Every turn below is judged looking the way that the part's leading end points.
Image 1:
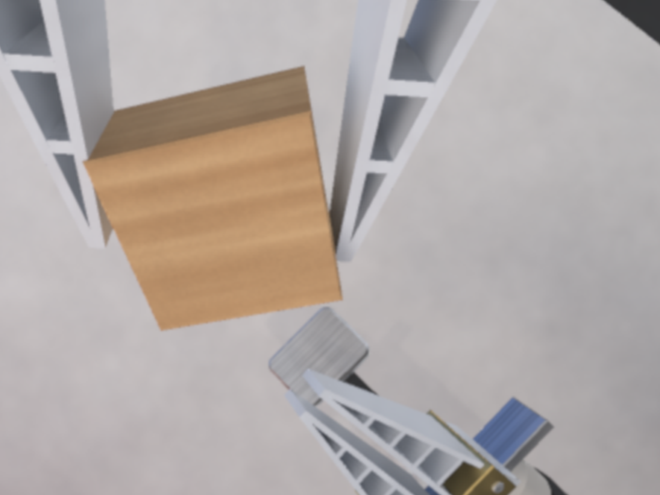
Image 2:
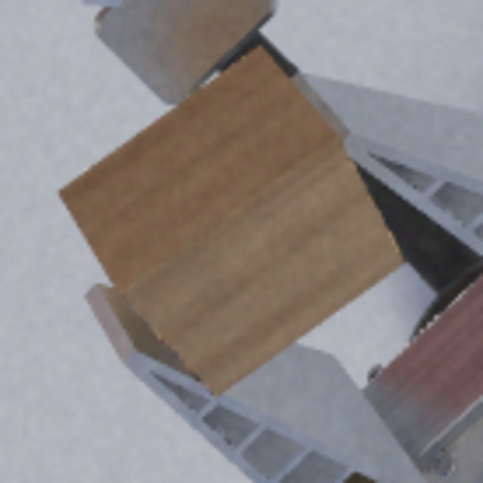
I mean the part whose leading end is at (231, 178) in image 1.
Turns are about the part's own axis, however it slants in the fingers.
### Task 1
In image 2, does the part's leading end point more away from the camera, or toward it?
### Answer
toward
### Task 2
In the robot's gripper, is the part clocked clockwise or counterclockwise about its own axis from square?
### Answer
counterclockwise
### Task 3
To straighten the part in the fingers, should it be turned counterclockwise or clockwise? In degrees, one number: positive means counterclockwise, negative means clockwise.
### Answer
-16
